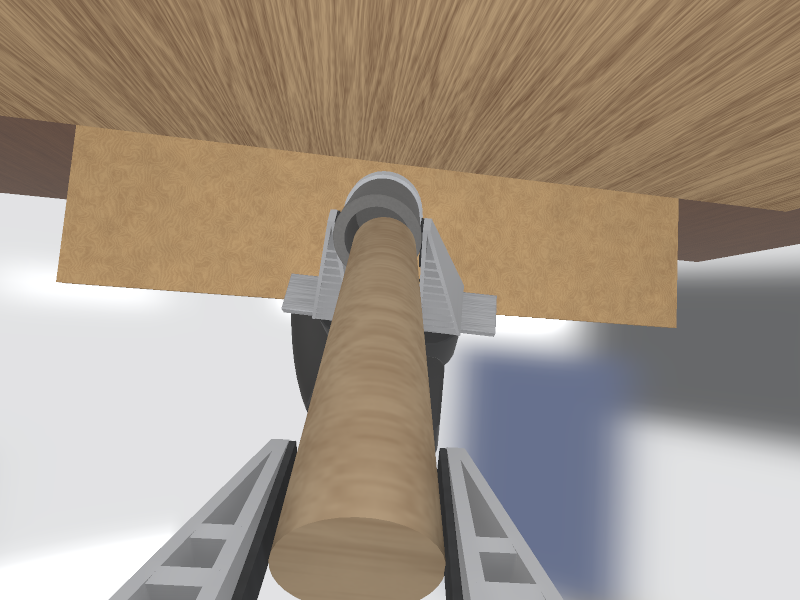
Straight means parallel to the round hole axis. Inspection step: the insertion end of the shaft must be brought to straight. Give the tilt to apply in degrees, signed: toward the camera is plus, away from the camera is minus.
-4°
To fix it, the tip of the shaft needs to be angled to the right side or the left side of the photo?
It needs to be angled to the right side.
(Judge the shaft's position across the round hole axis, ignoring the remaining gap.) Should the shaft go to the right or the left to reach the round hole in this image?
The left
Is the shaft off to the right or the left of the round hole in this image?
The right
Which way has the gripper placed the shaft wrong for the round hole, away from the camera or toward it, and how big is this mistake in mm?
Away from the camera, 1 mm.
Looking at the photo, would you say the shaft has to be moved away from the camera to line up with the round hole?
No
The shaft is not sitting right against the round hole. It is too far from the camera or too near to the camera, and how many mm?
Too far from the camera, by 1 mm.
